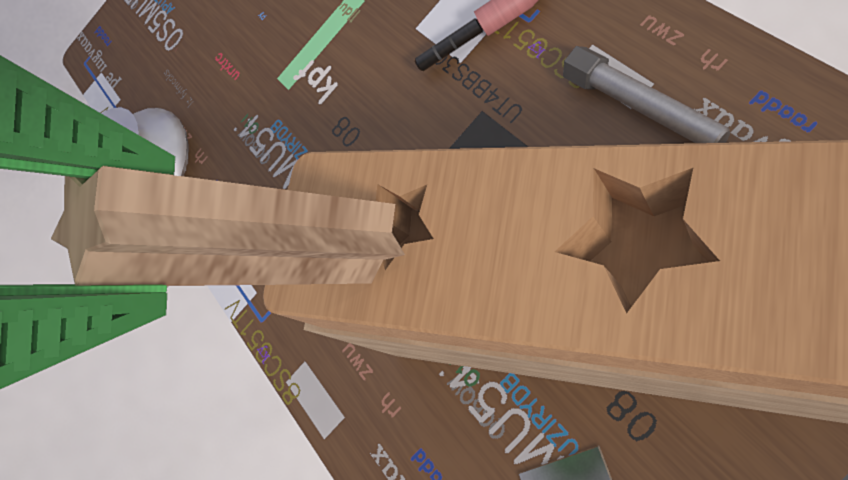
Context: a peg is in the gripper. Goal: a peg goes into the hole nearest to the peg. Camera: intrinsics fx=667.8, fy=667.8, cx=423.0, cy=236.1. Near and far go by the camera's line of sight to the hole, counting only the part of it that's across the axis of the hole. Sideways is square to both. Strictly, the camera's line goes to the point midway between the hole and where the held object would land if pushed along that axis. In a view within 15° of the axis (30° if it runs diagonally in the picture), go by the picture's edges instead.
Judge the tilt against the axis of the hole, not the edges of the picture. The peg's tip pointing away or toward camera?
toward
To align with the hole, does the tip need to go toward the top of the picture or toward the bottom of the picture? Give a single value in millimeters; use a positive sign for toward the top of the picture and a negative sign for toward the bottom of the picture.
6.1
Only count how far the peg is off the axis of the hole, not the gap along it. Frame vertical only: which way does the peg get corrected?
Toward the top
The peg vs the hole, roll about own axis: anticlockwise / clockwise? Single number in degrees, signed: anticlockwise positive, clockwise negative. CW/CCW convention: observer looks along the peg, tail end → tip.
-1
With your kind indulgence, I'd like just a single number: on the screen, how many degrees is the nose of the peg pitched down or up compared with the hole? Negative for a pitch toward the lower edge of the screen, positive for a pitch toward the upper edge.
+17°
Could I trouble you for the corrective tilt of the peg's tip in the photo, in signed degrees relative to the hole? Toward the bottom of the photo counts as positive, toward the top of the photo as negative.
+17°
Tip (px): (374, 239)
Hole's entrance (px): (394, 222)
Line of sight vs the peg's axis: 42°
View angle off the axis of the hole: 35°
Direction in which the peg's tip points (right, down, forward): [0.61, 0.05, 0.79]
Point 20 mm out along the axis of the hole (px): (350, 194)
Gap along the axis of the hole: 3.5 mm
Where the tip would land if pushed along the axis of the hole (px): (382, 243)
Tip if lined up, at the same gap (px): (387, 217)
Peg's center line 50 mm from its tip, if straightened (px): (232, 159)
